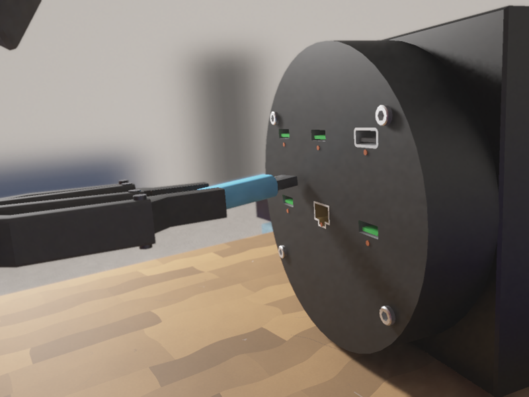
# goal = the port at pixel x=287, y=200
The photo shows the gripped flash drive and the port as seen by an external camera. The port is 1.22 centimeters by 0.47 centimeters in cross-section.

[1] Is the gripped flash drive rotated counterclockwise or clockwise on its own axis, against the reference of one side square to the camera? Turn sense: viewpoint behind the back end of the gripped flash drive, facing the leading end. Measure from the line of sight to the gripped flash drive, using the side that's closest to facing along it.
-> clockwise
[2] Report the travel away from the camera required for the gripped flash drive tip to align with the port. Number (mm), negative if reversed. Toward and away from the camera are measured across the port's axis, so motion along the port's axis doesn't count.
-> 13.4
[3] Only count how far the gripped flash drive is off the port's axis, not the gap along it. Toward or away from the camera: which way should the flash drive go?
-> Away from the camera
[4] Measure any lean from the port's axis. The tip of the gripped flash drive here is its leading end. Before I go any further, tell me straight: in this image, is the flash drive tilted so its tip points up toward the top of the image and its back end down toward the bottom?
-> Yes
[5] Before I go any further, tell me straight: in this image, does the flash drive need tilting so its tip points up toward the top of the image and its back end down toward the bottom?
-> No
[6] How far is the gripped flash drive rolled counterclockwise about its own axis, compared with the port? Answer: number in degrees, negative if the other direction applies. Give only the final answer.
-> 1
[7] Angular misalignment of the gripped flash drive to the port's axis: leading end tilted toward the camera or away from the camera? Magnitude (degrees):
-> away, 11°
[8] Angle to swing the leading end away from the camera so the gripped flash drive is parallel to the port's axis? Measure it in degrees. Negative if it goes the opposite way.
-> -11
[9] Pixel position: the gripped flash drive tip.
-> [290, 180]
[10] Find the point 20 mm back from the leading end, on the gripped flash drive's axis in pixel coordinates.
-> [254, 188]
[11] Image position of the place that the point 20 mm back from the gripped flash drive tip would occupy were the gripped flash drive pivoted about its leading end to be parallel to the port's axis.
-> [250, 185]
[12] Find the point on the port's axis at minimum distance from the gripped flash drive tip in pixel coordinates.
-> [281, 201]
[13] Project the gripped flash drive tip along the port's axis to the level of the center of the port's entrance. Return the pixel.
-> [296, 179]
